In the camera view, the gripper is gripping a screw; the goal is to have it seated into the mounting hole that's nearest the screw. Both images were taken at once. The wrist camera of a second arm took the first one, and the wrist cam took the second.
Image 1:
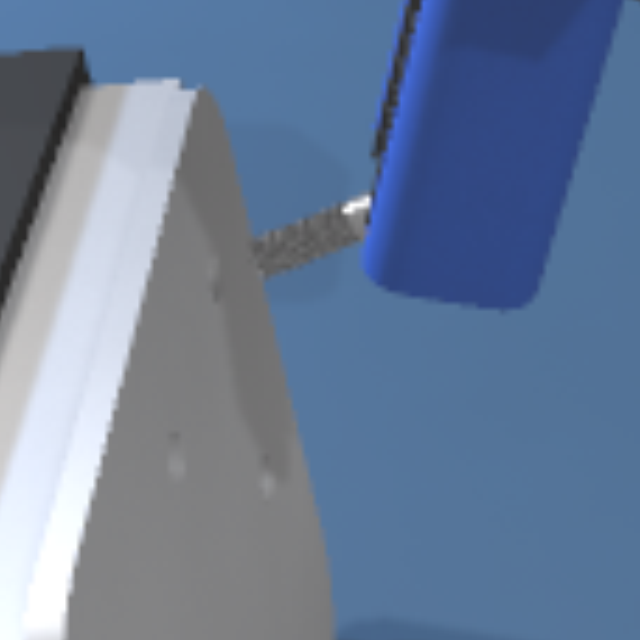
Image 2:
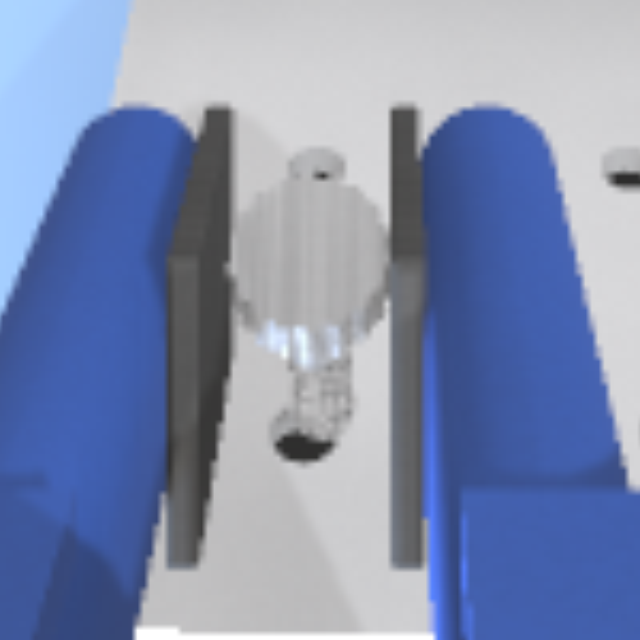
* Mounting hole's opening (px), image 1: (214, 275)
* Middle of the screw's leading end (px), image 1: (258, 259)
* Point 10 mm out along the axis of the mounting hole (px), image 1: (305, 266)
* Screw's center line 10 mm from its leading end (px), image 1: (340, 226)
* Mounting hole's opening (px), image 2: (304, 432)
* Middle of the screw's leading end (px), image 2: (323, 409)
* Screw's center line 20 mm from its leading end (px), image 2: (312, 282)
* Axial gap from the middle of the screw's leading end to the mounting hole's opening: 5.5 mm
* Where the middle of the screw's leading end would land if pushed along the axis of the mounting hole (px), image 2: (324, 461)
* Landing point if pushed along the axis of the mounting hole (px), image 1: (207, 264)
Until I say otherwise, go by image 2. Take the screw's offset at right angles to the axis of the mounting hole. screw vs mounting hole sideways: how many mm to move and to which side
1.6 mm, left
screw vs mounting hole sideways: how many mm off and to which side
1.6 mm, right
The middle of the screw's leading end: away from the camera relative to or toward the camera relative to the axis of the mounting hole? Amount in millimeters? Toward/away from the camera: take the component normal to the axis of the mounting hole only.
Toward, 2.9 mm
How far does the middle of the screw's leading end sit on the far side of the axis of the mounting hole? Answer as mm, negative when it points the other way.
-2.9
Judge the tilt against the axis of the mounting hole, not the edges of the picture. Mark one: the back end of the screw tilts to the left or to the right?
left
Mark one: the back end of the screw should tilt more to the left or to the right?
right
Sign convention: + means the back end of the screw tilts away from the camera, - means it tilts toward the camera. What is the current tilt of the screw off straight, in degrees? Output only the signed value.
-18
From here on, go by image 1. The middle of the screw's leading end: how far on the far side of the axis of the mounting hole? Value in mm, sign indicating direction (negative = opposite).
-3.1
